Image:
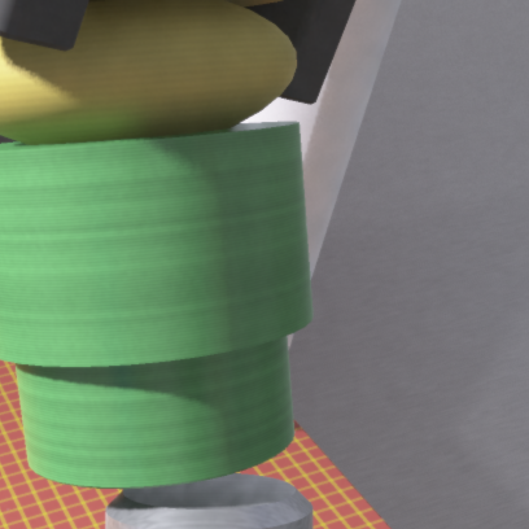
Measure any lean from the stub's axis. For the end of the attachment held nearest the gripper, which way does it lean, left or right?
left

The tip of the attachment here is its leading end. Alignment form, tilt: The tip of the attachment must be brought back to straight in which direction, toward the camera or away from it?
The tip must be brought back 6° toward the camera.

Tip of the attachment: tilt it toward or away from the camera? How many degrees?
Toward, 6°

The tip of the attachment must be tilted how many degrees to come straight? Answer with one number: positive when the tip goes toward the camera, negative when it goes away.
+6°

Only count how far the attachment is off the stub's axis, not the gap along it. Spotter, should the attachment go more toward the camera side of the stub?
Yes

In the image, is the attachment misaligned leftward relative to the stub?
Yes
